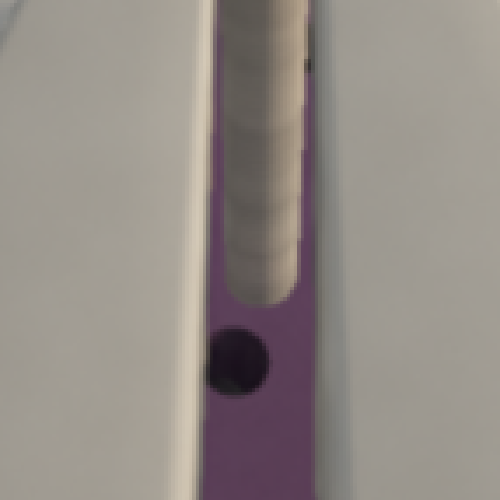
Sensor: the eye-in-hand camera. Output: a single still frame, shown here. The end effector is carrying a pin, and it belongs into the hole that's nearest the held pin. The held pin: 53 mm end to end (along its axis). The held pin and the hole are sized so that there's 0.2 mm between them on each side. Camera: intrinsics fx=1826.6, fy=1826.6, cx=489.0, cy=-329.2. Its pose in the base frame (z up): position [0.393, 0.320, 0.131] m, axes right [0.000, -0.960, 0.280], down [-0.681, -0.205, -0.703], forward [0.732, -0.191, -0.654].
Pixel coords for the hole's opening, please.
(234,361)

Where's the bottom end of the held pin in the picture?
(261,276)

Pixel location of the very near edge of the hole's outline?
(220,394)

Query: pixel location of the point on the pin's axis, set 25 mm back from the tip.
(263,52)

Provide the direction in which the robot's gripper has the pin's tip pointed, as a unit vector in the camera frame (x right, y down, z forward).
[-0.09, 0.72, 0.69]

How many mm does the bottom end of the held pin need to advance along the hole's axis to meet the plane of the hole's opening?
8.6 mm

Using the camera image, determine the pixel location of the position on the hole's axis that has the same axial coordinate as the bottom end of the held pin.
(259,299)

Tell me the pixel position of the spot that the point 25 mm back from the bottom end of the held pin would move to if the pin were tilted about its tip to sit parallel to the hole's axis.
(351,54)

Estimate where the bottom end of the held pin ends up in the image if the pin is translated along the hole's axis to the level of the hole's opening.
(235,339)

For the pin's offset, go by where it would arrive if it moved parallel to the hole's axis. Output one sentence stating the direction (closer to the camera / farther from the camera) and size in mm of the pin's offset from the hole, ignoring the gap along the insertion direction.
The pin is 1.4 mm farther from the camera.

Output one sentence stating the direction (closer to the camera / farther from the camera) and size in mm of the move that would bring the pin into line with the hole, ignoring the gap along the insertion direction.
Move it 1.4 mm closer to the camera.

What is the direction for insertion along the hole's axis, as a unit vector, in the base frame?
[0.00, 0.00, -1.00]

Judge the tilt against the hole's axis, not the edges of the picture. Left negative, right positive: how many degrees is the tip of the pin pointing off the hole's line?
10°

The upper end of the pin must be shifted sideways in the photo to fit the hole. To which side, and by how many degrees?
Right, 10°

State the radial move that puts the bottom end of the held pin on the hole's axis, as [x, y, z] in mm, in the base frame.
[-1.5, -0.1, 0.0]

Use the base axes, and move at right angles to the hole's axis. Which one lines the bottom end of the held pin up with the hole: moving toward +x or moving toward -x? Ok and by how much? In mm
-x, 1.5 mm

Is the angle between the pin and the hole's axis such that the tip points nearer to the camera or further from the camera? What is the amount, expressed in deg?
Further, 4°

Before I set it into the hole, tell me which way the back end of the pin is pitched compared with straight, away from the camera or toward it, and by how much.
Toward the camera by 4°
